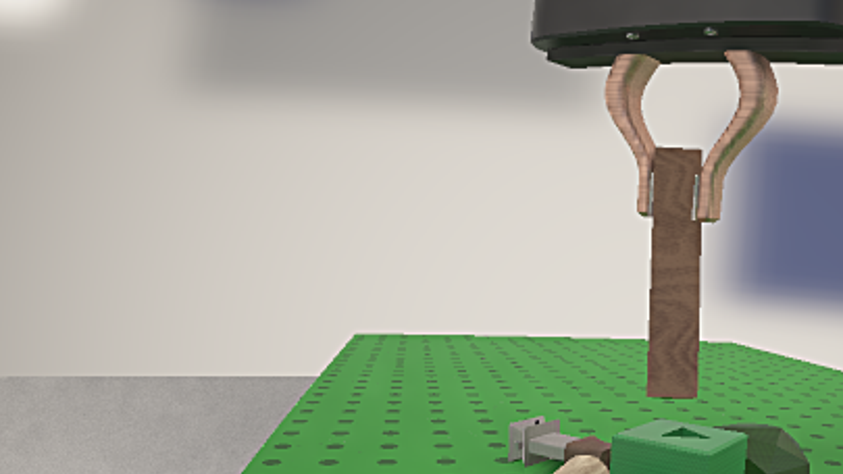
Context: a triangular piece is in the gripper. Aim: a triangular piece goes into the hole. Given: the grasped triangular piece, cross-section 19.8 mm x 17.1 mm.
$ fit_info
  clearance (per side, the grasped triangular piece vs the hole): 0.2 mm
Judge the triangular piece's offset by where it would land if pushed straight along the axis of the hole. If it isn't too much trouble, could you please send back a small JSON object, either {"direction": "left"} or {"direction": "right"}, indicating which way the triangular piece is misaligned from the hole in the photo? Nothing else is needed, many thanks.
{"direction": "left"}

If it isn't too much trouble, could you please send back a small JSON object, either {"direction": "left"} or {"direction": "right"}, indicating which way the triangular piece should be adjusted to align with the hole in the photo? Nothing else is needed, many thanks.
{"direction": "right"}

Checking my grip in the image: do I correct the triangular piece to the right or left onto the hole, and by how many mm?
Right, 6.5 mm

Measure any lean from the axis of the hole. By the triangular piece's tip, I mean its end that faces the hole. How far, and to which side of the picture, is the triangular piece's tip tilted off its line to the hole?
2.6° to the right

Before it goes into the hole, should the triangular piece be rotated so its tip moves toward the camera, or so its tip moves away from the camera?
It should be rotated so its tip moves away from the camera.

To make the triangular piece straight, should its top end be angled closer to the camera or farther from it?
It should be angled closer to the camera.

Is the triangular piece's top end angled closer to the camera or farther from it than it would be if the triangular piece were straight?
It's angled farther from the camera.
